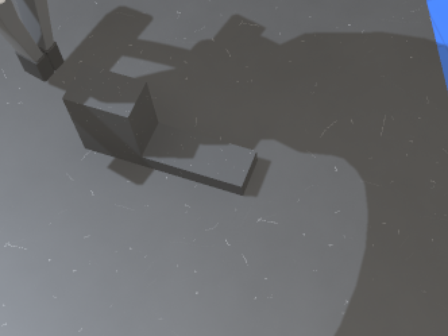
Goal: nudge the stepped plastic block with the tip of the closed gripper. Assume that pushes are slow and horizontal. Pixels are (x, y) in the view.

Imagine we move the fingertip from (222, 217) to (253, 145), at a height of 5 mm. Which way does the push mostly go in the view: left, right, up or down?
up

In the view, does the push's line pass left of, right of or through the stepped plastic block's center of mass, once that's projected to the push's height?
Right of it

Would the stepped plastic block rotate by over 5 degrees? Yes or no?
Yes
